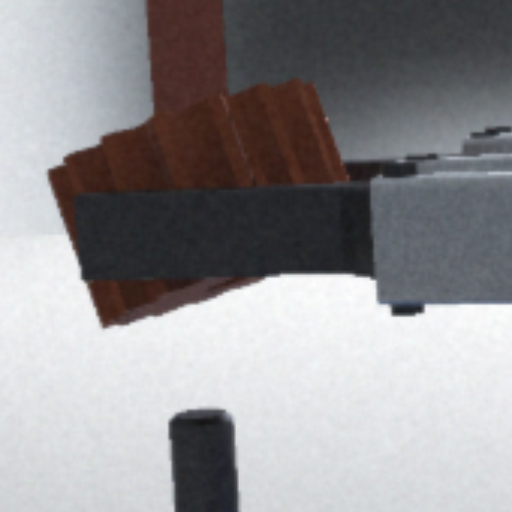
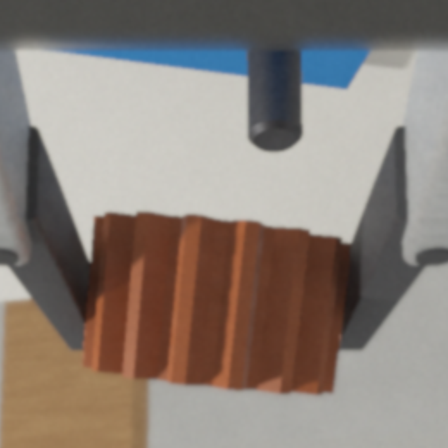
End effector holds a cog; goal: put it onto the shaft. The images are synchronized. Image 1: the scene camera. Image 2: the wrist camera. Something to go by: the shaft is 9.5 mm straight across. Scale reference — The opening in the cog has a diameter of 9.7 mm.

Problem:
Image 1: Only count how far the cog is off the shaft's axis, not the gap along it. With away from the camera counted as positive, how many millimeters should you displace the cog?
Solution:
-7 mm

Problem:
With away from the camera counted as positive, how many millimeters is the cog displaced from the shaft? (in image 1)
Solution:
7 mm

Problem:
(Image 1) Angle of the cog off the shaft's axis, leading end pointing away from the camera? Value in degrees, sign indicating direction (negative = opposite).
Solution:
-12

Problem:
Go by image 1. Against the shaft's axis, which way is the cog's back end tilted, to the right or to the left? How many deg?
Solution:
Left, 16°

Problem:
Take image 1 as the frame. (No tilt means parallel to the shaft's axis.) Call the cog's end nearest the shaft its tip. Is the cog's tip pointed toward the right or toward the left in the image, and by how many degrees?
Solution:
Toward the right, 16°
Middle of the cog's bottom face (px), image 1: [235, 280]
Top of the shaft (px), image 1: [200, 413]
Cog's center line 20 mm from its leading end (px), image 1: [189, 153]
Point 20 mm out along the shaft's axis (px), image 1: [191, 276]
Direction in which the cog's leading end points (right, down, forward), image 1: [0.35, 0.94, -0.04]
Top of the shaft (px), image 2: [275, 140]
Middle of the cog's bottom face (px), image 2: [223, 232]
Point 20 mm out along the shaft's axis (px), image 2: [276, 252]
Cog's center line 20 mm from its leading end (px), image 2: [210, 356]
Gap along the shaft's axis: 1.8 cm
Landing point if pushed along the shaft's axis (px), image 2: [223, 128]
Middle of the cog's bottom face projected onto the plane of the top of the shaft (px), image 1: [243, 401]
